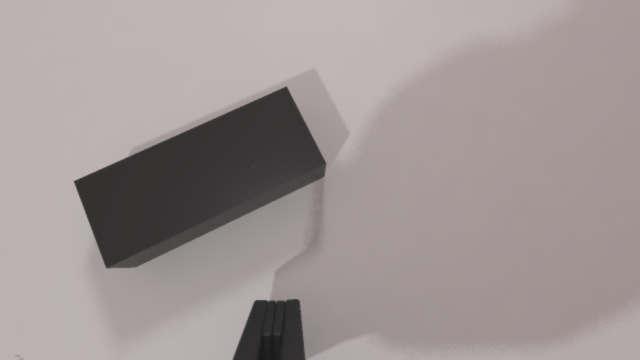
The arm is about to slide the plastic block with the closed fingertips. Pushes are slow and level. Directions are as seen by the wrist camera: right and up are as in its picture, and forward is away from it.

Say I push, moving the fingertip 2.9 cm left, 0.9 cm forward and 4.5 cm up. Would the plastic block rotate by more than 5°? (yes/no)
yes
